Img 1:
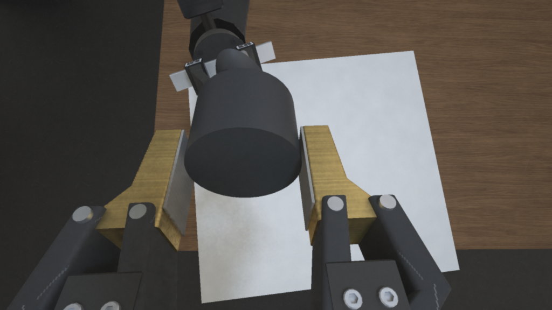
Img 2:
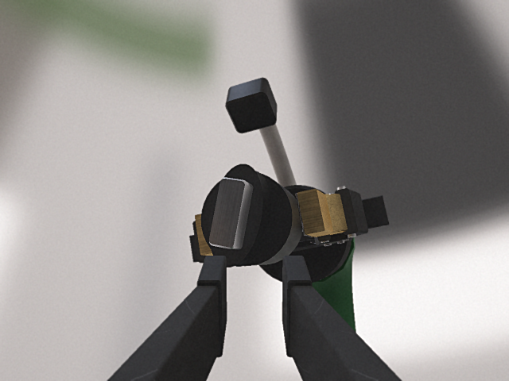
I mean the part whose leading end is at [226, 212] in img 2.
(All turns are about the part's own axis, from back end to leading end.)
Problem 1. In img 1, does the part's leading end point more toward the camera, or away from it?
Away
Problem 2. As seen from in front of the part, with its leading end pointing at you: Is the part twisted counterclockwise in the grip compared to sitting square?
No
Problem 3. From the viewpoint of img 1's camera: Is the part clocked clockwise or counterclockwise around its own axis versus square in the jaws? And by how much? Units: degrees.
21° counterclockwise
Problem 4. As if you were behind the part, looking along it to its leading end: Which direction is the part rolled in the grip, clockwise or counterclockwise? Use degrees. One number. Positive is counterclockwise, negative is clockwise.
+21
